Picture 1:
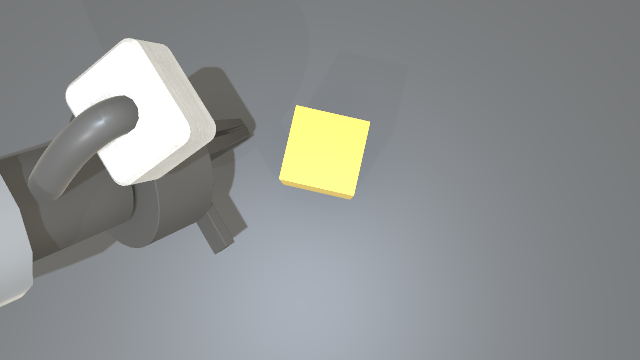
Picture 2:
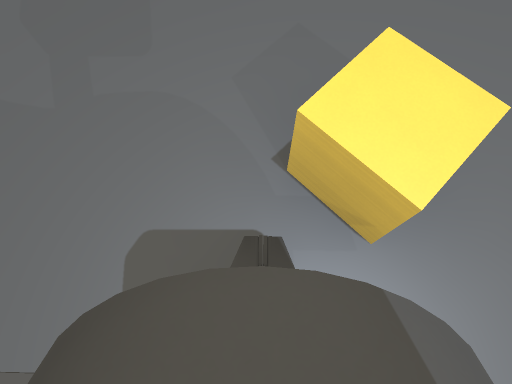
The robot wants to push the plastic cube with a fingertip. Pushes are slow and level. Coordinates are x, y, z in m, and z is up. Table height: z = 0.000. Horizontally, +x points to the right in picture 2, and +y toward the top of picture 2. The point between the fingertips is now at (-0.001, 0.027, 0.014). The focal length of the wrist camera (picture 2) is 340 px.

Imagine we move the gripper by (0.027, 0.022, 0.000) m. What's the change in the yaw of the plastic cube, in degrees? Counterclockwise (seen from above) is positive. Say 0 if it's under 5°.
0
